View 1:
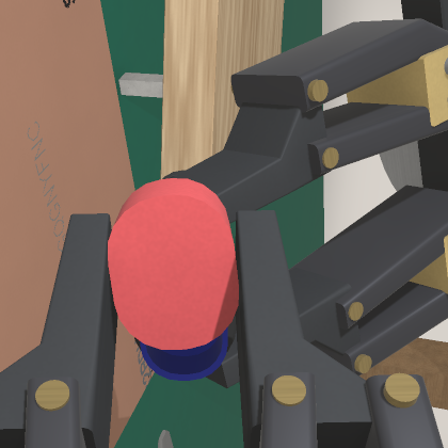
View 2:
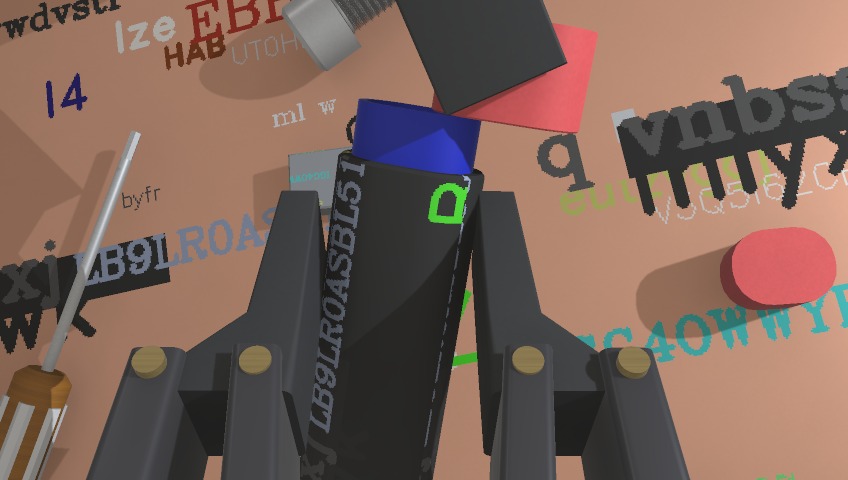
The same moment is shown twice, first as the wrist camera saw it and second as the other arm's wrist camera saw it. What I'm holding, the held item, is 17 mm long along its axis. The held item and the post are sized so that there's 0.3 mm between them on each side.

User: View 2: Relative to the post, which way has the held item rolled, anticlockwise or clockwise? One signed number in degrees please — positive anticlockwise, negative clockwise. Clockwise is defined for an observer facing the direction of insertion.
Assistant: 6

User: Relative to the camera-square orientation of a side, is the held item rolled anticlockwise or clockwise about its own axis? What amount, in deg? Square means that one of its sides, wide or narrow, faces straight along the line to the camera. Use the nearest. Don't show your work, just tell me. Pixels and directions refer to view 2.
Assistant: 1° anticlockwise

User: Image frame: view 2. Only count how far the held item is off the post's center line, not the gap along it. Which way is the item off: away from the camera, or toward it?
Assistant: toward

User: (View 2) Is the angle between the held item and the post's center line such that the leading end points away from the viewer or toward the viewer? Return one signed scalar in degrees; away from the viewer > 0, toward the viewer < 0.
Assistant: 0

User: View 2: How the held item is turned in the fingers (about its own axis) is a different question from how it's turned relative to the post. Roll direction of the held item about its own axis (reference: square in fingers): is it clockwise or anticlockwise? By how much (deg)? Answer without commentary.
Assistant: 6° anticlockwise

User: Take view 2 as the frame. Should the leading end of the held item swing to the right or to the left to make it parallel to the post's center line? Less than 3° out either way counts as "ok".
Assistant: ok

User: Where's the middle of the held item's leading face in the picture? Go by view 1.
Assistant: (175, 248)

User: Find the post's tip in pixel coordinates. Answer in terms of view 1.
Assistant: (183, 326)

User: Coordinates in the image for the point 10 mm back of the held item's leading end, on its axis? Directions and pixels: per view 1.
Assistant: (174, 263)

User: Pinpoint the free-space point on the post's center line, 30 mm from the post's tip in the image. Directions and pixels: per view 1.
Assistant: (181, 393)

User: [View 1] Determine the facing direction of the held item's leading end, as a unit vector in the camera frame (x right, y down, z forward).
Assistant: [-0.01, -0.26, 0.97]

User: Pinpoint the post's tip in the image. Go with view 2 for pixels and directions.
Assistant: (420, 108)

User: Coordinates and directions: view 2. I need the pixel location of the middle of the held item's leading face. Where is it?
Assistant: (504, 121)

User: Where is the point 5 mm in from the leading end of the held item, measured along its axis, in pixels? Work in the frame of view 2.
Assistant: (509, 92)

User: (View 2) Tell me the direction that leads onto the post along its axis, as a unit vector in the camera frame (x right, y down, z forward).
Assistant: [-0.15, 0.96, 0.23]

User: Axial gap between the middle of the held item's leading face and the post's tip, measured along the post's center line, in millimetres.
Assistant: 0.2 mm

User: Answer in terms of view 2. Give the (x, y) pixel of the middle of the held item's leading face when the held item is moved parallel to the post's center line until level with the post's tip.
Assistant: (504, 121)

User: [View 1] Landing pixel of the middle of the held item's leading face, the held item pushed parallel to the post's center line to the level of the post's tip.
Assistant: (175, 248)
